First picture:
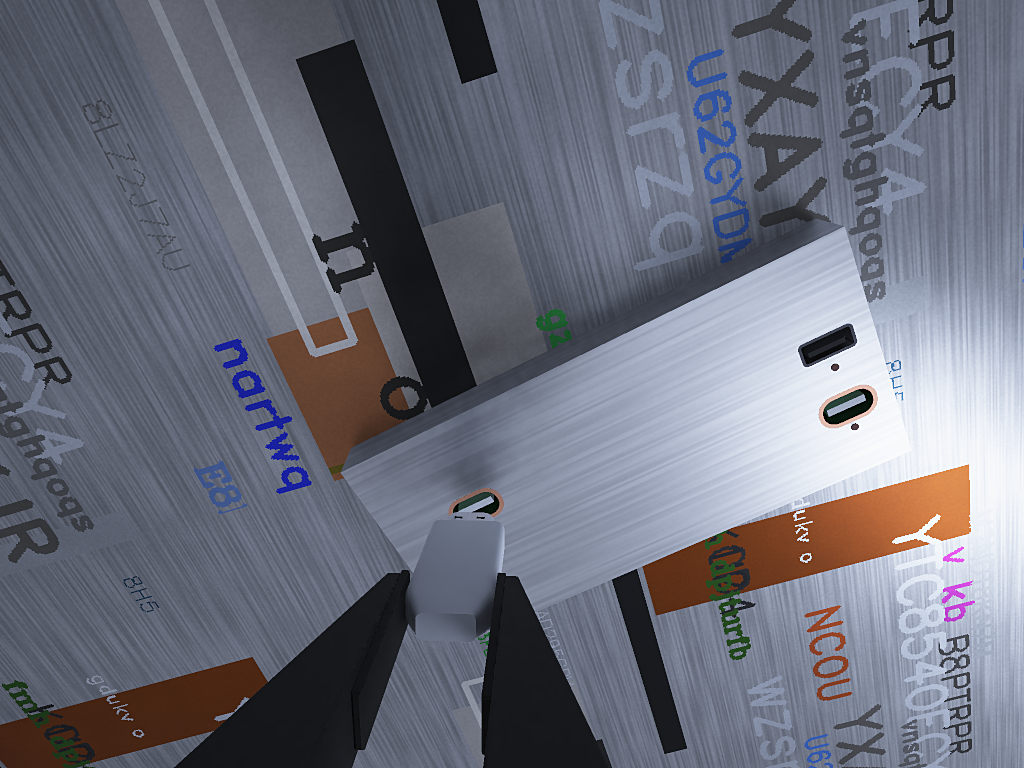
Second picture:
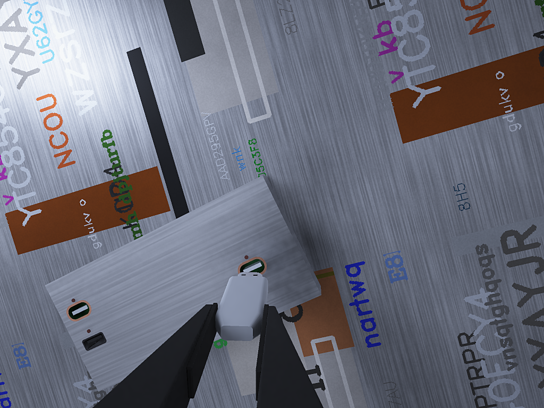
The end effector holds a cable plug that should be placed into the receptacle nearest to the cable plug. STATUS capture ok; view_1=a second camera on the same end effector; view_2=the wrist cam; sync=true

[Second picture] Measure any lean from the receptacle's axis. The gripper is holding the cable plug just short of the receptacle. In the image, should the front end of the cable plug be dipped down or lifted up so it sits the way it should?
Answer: down

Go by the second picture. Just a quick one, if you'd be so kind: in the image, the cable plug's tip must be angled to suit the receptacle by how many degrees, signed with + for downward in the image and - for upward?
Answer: +9°

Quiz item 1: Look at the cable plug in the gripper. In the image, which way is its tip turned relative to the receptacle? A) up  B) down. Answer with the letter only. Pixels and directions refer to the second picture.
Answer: A

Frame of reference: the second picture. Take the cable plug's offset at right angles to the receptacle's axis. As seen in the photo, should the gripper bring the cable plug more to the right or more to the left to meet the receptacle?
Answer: It should bring it more to the left.

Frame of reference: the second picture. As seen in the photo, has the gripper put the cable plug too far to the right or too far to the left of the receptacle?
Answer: It has put it too far to the right.

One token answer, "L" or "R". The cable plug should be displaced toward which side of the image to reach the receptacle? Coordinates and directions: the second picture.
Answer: L

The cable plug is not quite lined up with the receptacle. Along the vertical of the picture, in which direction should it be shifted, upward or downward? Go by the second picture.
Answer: Upward

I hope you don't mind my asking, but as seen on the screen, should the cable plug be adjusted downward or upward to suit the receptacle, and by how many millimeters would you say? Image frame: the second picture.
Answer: Upward, 1.9 mm

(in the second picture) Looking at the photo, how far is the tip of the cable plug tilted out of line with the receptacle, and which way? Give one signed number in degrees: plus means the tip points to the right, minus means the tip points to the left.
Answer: -5°

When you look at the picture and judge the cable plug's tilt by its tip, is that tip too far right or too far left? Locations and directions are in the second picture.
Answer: The tip is too far left.

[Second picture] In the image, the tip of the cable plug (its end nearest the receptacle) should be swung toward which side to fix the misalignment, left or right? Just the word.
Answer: right

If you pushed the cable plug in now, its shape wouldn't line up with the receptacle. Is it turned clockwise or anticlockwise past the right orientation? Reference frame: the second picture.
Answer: It's turned clockwise past it.

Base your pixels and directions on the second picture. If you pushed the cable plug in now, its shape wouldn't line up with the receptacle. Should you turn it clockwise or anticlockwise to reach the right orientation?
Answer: Turn it anticlockwise.

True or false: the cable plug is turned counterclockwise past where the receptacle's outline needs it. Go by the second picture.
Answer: False
